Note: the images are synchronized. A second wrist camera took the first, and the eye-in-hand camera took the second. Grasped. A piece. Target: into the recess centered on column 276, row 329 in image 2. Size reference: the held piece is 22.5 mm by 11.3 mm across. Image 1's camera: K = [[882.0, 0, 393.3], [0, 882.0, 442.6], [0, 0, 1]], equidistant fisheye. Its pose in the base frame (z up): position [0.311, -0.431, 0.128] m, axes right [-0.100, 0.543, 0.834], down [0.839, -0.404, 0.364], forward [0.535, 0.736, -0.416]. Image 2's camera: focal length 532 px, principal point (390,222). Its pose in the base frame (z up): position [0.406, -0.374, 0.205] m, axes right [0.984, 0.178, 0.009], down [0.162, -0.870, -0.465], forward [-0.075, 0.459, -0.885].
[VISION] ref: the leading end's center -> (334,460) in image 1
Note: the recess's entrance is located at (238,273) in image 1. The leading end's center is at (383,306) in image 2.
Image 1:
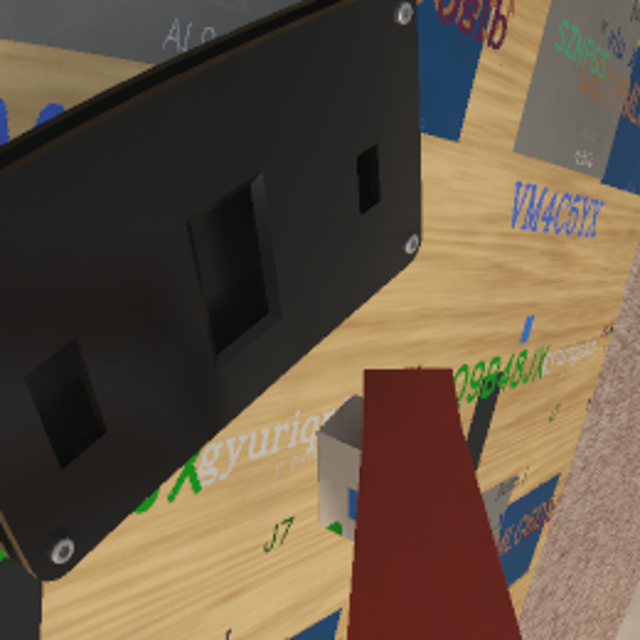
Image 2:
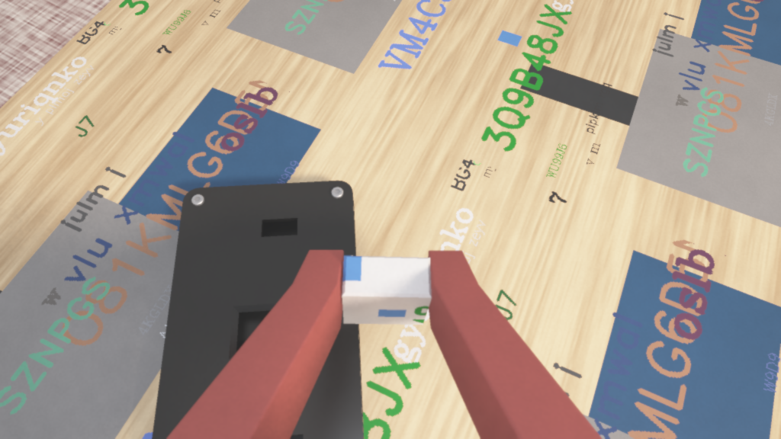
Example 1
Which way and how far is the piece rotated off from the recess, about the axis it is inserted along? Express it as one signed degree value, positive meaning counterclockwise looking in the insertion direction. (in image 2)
-3.9°

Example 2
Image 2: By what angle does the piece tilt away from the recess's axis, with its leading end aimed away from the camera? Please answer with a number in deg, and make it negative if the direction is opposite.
-1.6

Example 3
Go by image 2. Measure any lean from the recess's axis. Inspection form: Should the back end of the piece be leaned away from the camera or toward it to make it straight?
The back end should be leaned 1.6° toward the camera.

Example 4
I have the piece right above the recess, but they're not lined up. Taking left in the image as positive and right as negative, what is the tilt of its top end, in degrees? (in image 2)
-3.4°

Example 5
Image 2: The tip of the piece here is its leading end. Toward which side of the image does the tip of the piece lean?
Left

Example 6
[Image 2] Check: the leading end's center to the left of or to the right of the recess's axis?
Right

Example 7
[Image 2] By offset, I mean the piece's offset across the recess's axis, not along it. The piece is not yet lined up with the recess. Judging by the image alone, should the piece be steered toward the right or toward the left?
Toward the left
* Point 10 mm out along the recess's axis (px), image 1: (287,290)
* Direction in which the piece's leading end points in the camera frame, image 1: [-0.86, -0.37, 0.36]
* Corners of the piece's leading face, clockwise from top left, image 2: (347,289), (419,291), (420,323), (346,322)
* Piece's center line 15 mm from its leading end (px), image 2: (386,285)
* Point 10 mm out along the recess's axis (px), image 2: (270,319)
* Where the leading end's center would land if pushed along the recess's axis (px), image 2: (383,322)
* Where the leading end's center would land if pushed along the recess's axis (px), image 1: (266,428)
